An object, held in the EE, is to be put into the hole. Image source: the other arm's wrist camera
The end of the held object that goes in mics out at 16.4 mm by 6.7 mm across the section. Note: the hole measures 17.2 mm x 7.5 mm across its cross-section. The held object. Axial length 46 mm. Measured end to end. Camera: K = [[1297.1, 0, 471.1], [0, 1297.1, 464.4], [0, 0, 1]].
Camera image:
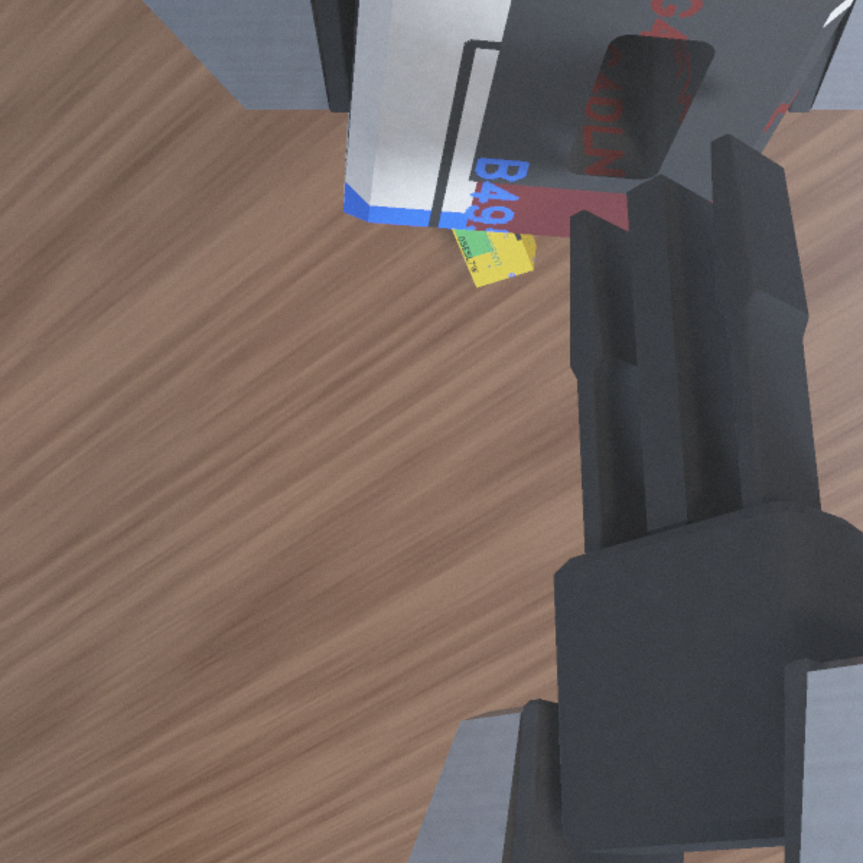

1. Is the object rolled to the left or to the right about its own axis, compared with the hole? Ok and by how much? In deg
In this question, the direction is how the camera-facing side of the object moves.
35° right

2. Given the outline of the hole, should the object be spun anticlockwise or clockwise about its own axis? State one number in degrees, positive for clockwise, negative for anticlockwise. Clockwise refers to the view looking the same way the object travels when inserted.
-35

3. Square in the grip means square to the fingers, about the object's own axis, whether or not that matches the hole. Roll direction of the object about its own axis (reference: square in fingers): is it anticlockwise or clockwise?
clockwise

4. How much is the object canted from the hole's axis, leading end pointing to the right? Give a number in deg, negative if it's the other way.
-1

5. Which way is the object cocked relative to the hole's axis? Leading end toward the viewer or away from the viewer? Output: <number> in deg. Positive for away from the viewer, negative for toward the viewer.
-1

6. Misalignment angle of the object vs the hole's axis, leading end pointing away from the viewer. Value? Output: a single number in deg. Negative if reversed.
-1

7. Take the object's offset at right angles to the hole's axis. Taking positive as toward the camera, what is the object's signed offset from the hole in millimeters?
-0.7 mm

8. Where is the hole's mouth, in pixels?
[635, 113]

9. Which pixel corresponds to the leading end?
[673, 194]

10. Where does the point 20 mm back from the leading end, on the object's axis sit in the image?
[693, 452]

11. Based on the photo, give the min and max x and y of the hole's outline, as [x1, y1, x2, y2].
[562, 32, 720, 181]

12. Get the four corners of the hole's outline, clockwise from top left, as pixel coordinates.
[612, 32], [720, 43], [654, 181], [562, 173]

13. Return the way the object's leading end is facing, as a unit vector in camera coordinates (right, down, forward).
[-0.01, -0.94, 0.34]

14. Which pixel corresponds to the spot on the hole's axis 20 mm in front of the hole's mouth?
[645, 357]

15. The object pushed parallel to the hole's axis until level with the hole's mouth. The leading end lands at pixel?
[669, 116]

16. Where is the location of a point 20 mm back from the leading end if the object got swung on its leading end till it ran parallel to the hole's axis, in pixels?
[687, 450]
